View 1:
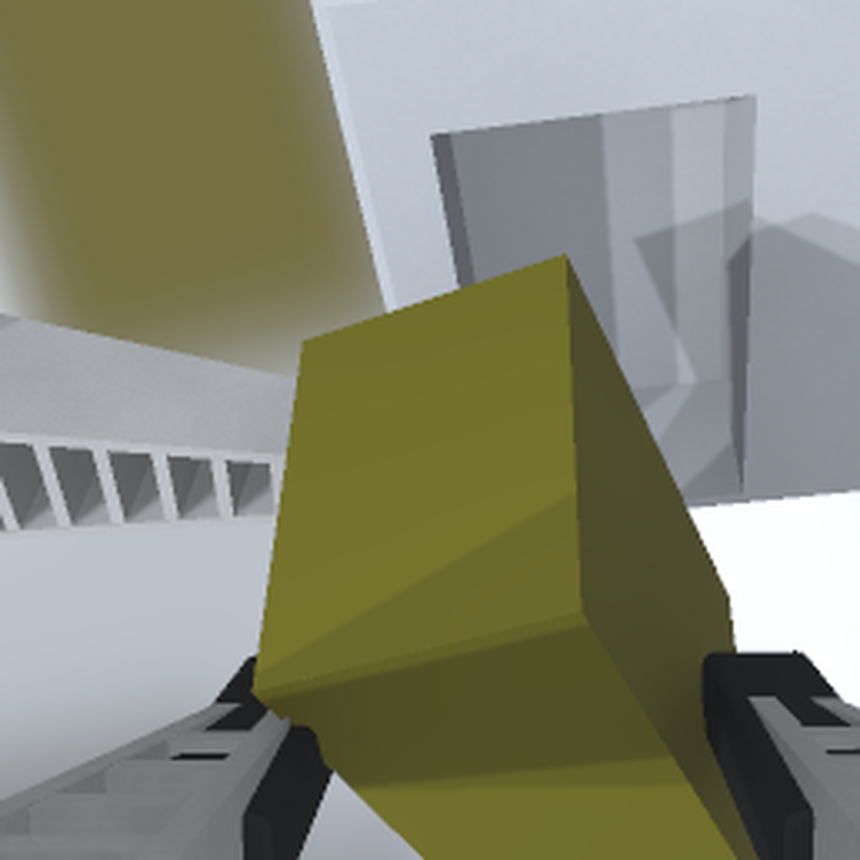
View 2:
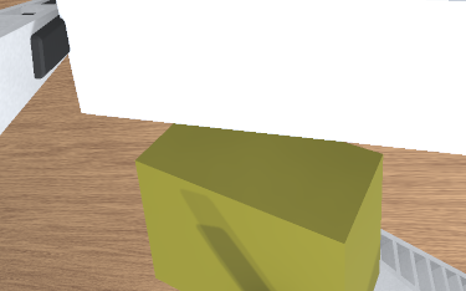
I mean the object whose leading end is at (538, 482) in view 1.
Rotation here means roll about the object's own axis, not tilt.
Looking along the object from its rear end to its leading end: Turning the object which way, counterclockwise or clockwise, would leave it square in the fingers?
Clockwise
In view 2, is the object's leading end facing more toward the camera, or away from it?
Toward
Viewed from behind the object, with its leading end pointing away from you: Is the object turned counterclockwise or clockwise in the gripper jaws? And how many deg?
Counterclockwise, 21.8°
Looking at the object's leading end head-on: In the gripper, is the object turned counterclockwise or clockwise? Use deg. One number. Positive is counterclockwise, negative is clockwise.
-21.8
